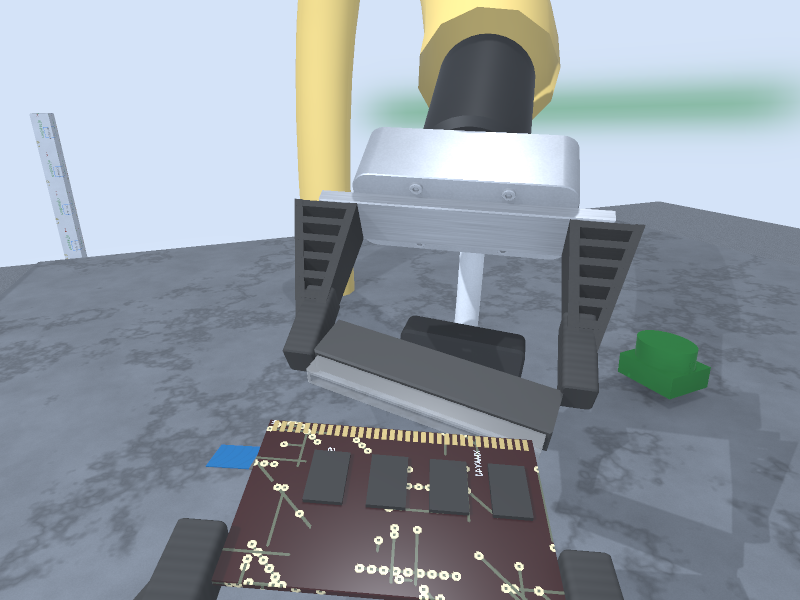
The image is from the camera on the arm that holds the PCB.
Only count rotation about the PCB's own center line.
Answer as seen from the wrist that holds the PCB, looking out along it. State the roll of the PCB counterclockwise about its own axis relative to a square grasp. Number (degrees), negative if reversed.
0
